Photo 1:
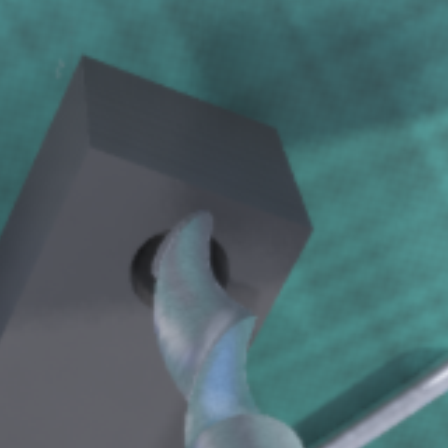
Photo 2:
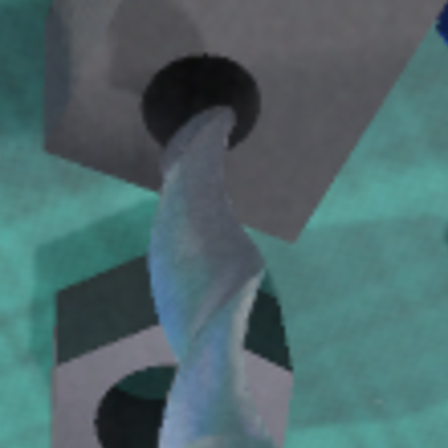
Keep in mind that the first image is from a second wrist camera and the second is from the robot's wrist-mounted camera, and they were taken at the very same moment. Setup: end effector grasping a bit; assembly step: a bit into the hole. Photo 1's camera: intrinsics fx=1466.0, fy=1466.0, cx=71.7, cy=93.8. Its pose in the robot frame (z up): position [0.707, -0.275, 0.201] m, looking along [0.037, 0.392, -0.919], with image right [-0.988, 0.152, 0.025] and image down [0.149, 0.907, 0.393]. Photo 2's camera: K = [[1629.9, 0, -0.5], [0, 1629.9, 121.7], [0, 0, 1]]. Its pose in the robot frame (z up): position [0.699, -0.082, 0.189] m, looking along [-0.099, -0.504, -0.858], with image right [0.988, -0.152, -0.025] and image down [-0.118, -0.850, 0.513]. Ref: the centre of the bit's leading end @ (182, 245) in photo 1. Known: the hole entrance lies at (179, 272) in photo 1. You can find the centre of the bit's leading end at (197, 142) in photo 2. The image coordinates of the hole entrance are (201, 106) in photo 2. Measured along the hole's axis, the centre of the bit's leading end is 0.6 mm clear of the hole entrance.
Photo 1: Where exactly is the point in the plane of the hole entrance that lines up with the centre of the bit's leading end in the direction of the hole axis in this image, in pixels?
(182, 243)

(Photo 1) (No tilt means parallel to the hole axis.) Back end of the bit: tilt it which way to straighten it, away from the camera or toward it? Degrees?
Away from the camera, 4°

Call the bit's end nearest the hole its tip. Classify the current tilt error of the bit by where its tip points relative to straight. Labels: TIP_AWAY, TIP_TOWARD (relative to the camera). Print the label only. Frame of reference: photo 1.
TIP_AWAY

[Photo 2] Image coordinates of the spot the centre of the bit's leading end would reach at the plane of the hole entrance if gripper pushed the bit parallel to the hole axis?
(196, 139)

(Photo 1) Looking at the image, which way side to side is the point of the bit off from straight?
Left

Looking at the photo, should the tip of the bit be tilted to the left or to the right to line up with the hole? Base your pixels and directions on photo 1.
To the right.

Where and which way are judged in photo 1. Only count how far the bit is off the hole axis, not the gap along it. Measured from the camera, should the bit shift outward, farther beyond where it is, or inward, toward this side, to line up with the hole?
Outward

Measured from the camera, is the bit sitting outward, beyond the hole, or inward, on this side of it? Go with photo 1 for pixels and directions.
Inward

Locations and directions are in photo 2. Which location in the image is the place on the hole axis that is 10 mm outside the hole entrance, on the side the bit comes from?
(208, 154)

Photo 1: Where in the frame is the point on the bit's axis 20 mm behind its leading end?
(203, 318)

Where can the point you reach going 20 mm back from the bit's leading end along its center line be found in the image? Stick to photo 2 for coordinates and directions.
(206, 255)

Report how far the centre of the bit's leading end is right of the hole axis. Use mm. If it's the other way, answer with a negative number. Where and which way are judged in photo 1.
1.0

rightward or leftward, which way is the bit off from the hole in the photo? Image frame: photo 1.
rightward

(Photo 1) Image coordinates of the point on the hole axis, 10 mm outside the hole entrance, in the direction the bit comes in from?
(187, 312)

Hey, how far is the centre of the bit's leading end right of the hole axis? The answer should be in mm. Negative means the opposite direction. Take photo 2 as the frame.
-1.0

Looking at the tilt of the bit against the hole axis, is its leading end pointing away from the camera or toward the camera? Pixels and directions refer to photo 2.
toward

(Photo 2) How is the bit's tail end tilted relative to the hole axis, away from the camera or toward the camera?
away
